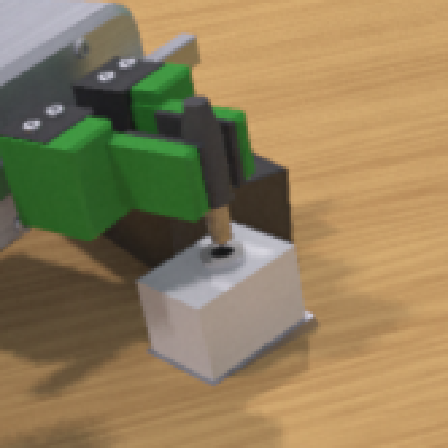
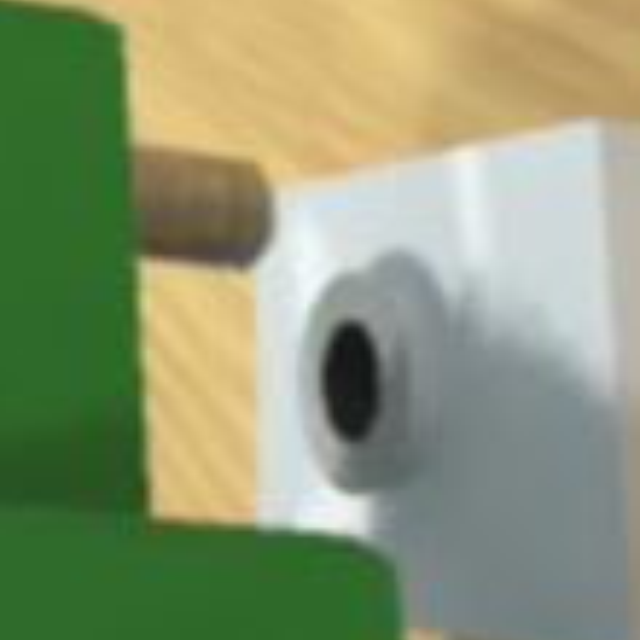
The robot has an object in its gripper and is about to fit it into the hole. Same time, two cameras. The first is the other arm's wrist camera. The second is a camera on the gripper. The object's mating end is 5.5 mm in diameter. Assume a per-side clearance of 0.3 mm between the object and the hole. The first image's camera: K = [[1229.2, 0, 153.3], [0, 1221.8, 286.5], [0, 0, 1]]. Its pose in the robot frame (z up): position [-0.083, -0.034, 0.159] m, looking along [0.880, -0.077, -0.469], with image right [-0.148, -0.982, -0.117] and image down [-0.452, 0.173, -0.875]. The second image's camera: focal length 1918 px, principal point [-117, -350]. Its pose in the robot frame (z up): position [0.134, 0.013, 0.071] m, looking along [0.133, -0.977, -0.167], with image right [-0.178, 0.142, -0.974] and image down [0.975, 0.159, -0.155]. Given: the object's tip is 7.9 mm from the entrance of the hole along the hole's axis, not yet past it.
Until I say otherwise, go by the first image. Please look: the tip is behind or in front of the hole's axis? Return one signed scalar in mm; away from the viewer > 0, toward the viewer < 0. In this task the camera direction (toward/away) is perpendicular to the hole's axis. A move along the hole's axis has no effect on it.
-8

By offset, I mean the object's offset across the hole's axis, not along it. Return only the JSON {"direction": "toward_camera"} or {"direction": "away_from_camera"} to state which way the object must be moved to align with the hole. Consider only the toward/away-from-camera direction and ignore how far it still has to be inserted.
{"direction": "away_from_camera"}
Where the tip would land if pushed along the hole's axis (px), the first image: [227, 268]
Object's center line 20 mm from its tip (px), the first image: [207, 165]
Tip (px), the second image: [258, 217]
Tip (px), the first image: [222, 240]
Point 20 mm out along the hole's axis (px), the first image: [207, 180]
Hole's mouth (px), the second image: [351, 381]
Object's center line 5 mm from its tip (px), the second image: [168, 205]
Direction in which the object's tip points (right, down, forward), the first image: [0.19, 0.83, 0.52]
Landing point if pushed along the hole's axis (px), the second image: [396, 234]
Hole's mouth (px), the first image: [221, 252]
